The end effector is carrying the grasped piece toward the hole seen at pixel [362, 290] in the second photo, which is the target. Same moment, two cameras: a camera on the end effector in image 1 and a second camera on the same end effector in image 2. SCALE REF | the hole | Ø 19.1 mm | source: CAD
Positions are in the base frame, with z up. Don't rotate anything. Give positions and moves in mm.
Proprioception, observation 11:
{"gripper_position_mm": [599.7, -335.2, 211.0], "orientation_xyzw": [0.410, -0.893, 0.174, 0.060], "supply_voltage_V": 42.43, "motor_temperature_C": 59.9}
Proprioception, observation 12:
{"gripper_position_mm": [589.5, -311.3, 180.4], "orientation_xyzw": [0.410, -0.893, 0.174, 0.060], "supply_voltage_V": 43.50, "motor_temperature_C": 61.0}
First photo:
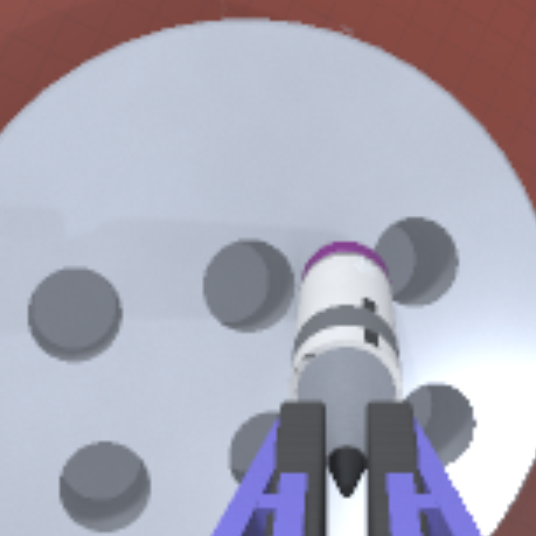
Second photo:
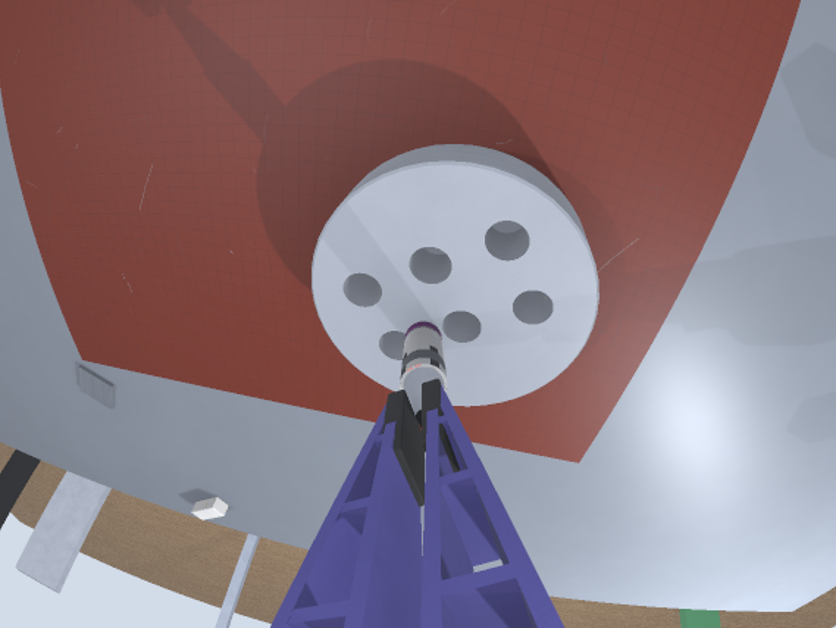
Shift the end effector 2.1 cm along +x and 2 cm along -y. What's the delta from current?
[21.0, -20.0, 0.0]
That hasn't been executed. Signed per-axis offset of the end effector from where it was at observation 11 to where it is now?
[-10.2, 23.9, -30.6]
